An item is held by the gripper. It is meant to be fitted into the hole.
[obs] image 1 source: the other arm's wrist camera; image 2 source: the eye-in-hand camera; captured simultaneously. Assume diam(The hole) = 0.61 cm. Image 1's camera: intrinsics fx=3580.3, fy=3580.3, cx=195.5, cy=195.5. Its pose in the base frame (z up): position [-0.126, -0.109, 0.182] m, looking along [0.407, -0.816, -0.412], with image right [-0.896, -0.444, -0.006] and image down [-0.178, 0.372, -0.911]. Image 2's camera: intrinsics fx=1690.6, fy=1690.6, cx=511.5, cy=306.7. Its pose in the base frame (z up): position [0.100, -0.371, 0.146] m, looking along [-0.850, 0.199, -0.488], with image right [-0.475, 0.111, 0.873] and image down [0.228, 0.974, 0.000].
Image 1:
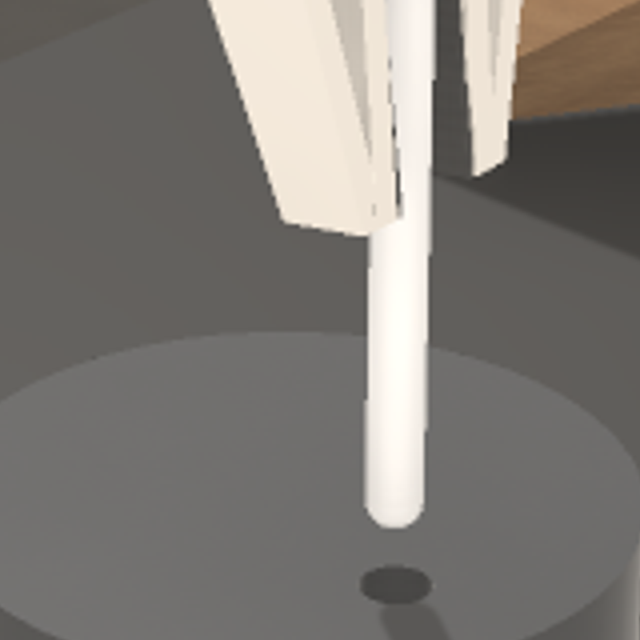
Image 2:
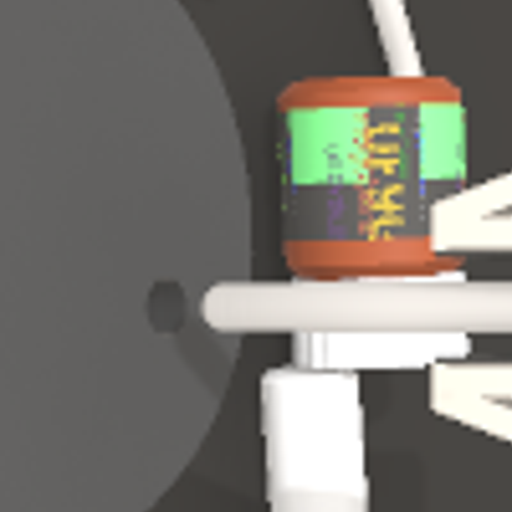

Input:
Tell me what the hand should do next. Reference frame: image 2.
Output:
It's lined up and straight, so guide it straight in.
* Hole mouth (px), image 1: (395, 585)
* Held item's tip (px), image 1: (393, 524)
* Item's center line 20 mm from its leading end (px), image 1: (398, 300)
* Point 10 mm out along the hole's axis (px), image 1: (397, 476)
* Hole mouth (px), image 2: (166, 307)
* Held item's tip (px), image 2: (208, 307)
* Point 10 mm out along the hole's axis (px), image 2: (246, 307)
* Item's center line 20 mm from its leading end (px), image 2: (377, 307)
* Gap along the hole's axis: 0.0055 m
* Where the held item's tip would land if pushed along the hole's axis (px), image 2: (164, 307)
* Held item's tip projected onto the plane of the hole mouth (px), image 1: (392, 584)
